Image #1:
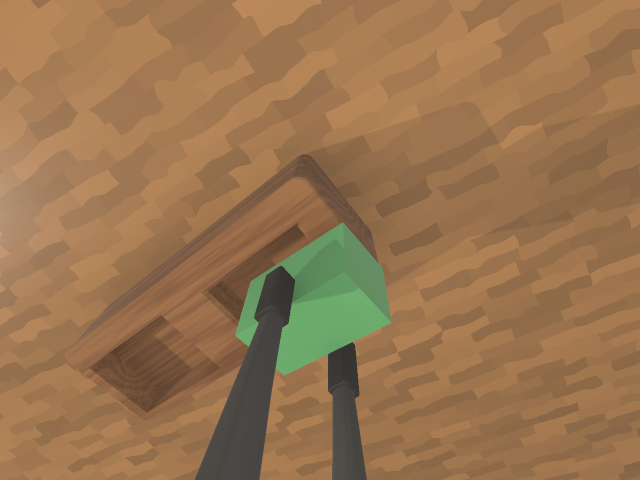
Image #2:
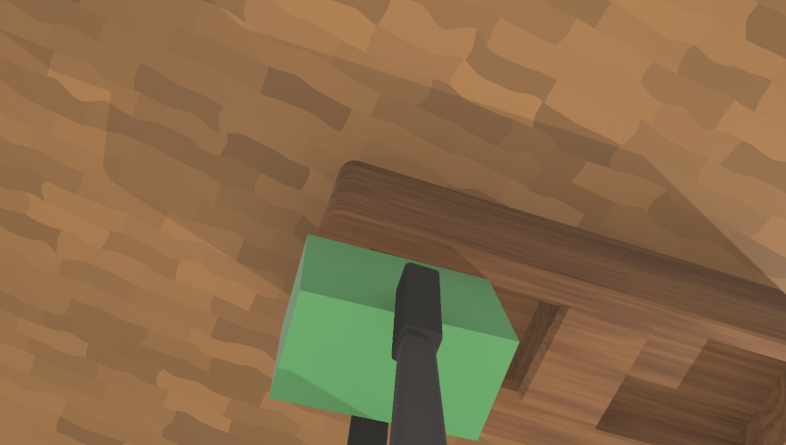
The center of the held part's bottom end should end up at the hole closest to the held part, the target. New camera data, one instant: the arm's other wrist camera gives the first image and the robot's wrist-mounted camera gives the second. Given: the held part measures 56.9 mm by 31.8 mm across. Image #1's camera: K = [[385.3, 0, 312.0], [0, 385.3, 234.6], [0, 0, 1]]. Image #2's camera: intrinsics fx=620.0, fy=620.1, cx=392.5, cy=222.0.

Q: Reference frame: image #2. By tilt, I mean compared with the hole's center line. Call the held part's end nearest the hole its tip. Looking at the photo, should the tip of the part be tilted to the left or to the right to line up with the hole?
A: To the right.
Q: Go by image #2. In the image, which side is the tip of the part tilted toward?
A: Left
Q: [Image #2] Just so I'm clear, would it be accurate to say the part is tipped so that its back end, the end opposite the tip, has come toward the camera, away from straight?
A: Yes
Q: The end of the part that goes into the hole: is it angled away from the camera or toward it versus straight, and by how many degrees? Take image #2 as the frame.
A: Away from the camera, 4.0°
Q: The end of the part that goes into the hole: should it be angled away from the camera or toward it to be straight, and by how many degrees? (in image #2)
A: Toward the camera, 4.0°
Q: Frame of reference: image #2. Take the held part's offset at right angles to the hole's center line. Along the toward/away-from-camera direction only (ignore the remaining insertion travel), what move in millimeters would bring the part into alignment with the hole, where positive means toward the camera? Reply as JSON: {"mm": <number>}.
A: {"mm": -12.2}
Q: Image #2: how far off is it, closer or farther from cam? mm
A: closer, 12.2 mm
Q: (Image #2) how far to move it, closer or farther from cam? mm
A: farther, 12.2 mm
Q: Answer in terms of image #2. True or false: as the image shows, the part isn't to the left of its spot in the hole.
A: False
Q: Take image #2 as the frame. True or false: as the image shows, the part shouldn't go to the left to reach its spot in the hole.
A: True
